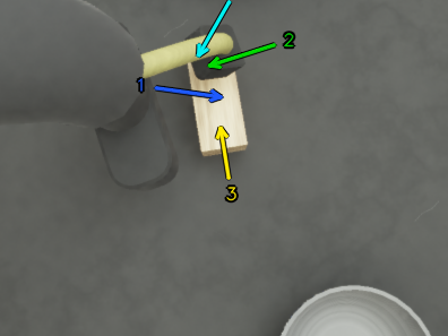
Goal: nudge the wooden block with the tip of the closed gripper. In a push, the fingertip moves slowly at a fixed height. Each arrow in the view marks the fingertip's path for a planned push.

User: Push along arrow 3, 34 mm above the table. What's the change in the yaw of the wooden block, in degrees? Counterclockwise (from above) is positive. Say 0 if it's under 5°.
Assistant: 0

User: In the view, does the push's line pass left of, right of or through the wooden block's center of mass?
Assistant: Through it

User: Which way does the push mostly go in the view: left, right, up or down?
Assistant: up

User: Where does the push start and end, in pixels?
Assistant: From [228, 178] to [220, 128]
